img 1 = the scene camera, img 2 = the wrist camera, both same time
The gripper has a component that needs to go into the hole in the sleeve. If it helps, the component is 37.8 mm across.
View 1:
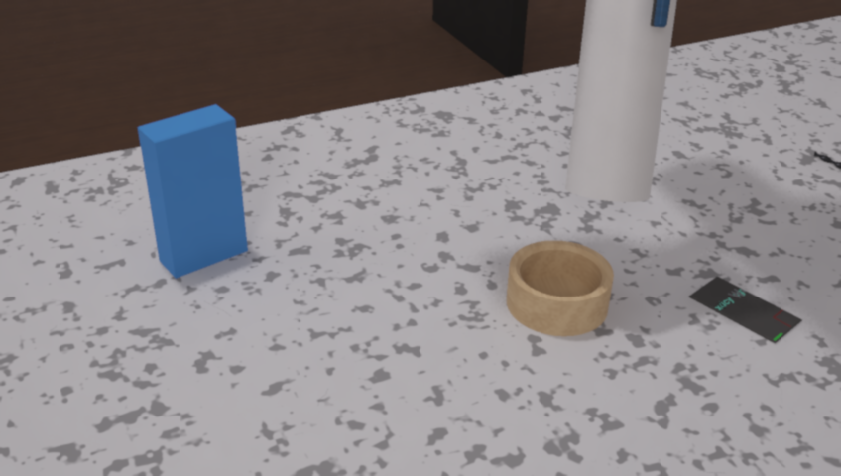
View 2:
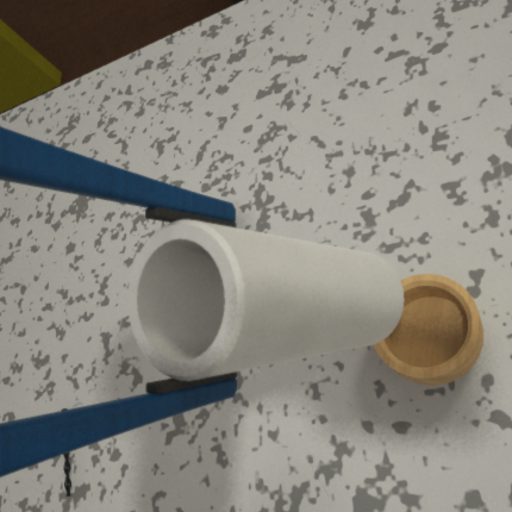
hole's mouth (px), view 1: (561, 269)
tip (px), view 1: (607, 192)
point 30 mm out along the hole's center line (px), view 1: (567, 215)
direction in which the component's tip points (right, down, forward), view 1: [-0.08, 0.97, 0.25]
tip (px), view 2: (358, 299)
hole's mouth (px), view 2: (422, 324)
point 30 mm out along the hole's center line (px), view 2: (409, 304)
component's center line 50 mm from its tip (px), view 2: (289, 299)
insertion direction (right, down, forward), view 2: [0.40, 0.31, 0.86]
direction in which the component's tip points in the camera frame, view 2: [0.54, 0.00, 0.84]
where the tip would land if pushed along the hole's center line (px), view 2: (383, 325)
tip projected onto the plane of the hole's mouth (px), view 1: (596, 263)

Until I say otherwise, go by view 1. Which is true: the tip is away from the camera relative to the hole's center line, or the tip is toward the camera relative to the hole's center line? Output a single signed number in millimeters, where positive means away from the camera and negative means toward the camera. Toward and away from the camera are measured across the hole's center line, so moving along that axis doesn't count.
8.6

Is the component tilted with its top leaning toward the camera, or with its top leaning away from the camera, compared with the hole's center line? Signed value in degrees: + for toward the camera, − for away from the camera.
-19.6

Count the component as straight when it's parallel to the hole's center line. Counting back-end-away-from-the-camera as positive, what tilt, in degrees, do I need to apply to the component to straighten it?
-19.6 degrees

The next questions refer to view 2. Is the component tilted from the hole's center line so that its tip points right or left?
right

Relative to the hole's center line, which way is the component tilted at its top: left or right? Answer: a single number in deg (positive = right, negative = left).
-10.0
